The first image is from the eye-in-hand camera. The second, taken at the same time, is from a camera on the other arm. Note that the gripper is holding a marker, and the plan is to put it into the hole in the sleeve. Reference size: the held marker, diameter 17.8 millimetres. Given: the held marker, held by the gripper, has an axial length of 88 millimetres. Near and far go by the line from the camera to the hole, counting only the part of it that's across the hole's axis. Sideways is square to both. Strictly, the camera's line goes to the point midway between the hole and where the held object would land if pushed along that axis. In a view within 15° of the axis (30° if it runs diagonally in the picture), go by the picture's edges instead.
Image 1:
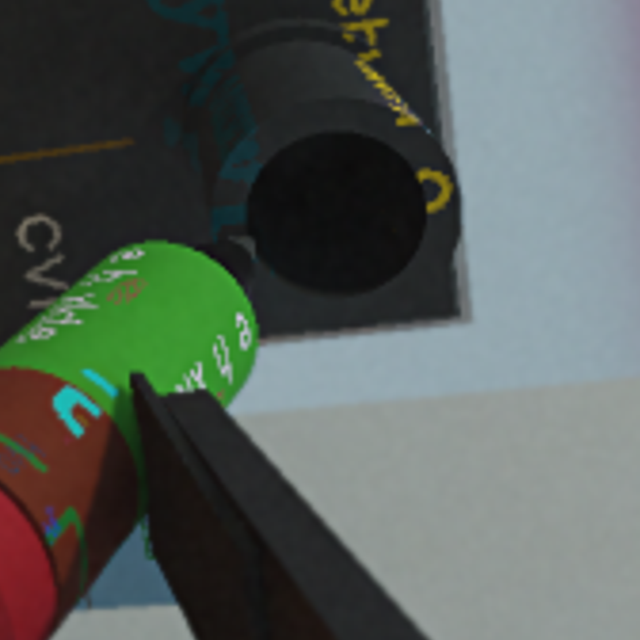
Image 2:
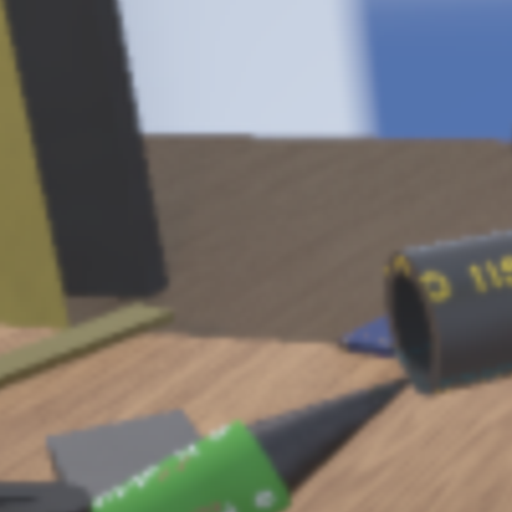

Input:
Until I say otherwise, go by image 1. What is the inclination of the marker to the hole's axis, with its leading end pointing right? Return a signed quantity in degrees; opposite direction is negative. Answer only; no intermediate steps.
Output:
18
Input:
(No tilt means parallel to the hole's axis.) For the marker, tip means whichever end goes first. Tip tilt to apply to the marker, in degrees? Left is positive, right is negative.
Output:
+18°
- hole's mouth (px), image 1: [334, 215]
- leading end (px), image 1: [246, 244]
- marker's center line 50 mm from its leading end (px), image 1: [87, 412]
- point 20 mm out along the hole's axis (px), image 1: [358, 266]
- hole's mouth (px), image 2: [411, 324]
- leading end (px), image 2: [406, 380]
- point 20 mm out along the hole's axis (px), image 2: [303, 347]
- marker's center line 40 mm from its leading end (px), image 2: [208, 496]
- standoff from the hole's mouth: 3 mm
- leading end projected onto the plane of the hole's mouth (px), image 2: [419, 377]
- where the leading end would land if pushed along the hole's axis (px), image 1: [245, 238]
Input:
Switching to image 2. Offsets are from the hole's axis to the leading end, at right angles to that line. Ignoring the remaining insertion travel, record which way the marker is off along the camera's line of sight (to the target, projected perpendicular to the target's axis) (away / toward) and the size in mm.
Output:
Away, 2 mm
